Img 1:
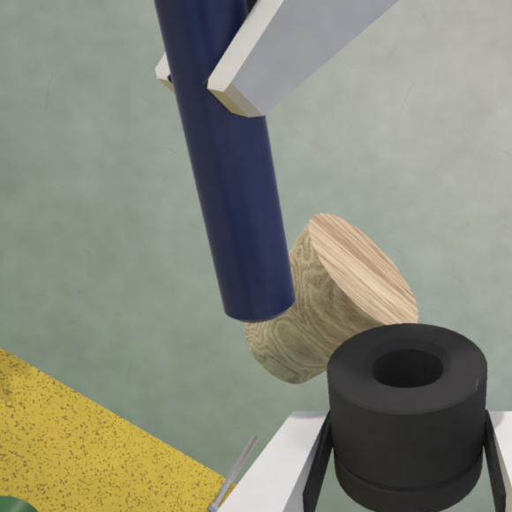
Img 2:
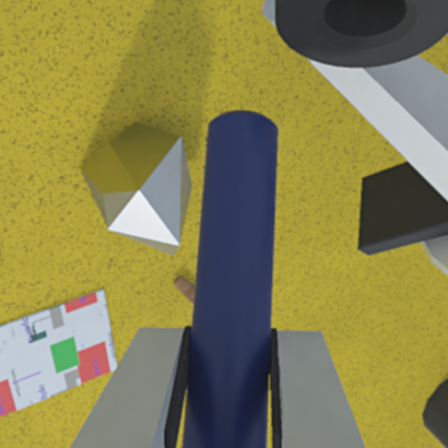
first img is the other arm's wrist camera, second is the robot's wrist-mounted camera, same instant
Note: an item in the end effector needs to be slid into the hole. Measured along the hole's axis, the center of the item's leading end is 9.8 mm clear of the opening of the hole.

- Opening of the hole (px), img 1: (407, 361)
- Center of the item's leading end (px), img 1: (261, 309)
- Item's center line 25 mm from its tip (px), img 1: (236, 178)
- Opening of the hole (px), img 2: (365, 20)
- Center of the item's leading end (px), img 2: (243, 122)
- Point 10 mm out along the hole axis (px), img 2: (368, 71)
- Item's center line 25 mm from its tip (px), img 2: (235, 255)
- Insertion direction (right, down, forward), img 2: [0.02, -0.89, 0.45]
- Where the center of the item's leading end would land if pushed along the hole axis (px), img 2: (244, 76)
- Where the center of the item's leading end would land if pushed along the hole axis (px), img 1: (267, 354)
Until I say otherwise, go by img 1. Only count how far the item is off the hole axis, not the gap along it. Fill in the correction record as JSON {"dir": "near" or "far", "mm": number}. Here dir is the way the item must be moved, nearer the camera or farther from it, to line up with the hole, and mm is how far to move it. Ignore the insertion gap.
{"dir": "near", "mm": 7}
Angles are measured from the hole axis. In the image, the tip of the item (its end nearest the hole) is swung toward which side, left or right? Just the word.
right
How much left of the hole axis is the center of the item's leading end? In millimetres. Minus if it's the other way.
26
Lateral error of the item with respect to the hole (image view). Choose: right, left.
Left
